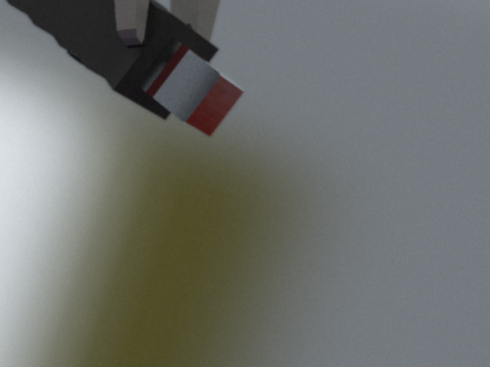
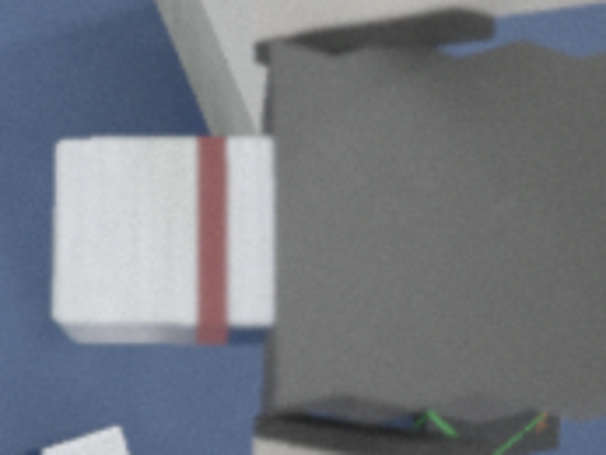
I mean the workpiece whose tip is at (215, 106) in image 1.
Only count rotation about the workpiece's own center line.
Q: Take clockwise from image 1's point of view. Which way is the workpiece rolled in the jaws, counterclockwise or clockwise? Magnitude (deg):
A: 11.1° counterclockwise
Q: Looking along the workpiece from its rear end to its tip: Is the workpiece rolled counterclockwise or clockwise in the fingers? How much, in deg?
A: 11.1° clockwise
